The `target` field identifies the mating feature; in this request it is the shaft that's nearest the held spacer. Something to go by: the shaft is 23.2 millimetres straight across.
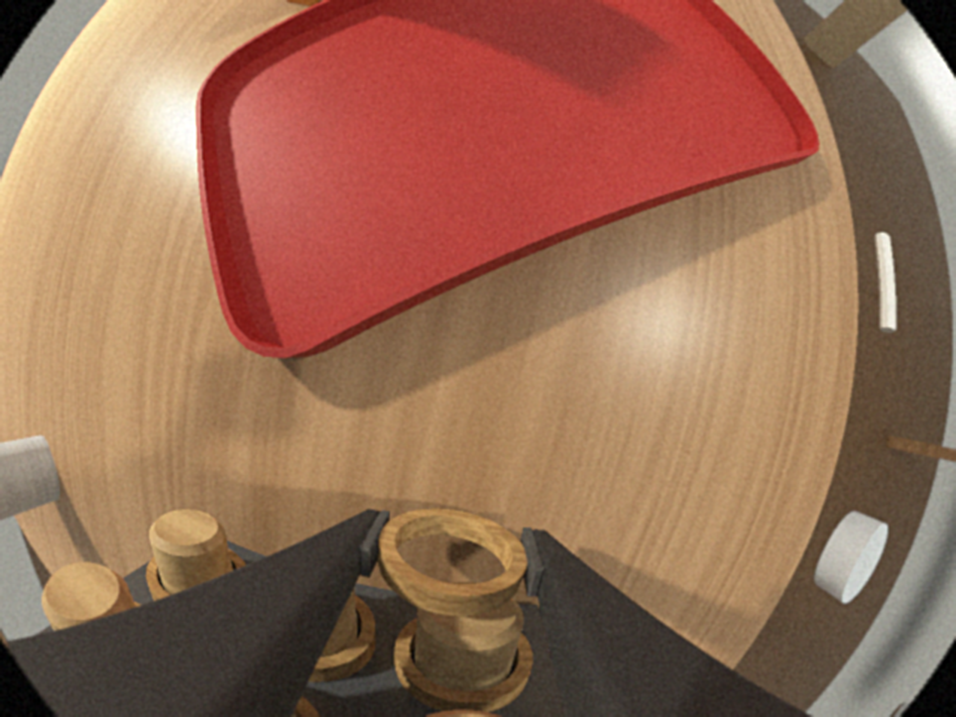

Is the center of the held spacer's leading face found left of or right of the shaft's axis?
Left

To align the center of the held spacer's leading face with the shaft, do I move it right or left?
Right

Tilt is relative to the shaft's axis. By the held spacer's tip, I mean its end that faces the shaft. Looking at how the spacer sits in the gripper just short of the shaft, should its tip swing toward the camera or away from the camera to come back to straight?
Its tip should swing 3° toward the camera.

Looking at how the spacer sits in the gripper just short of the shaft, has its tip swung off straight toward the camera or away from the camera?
Its tip has swung 3° away from the camera.

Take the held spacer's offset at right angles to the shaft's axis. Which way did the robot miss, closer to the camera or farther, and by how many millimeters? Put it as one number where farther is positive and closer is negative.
+7.4 mm

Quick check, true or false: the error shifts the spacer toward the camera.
False

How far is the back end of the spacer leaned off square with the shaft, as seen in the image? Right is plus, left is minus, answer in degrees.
4°

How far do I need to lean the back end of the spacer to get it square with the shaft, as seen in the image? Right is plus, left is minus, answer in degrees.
-4°
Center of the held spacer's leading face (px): [450, 566]
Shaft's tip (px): [472, 607]
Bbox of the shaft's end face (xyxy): [427, 581, 516, 637]
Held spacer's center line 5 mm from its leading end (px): [453, 549]
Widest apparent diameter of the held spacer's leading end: 144 px
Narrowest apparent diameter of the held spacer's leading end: 85 px
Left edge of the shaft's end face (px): [427, 600]
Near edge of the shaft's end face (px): [469, 636]
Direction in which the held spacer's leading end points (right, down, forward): [-0.18, 0.98, 0.07]
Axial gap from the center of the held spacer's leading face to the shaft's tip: 5.6 mm
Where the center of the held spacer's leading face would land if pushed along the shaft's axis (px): [448, 584]
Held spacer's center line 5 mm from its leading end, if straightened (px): [452, 548]
